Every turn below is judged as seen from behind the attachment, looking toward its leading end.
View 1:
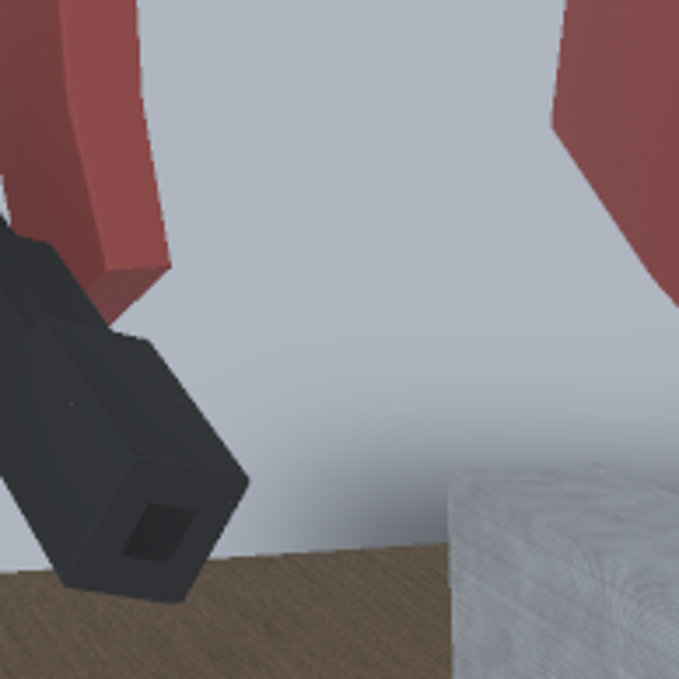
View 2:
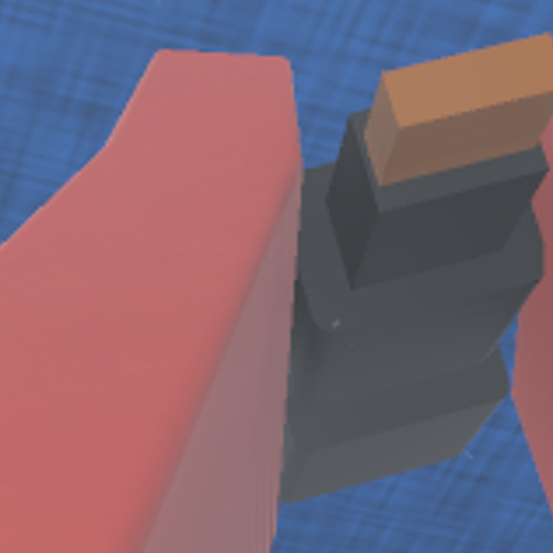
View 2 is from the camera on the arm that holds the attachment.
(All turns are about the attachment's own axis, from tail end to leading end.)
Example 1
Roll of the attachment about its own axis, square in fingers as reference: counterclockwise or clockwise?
Counterclockwise

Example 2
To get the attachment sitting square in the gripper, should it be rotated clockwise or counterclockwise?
Clockwise
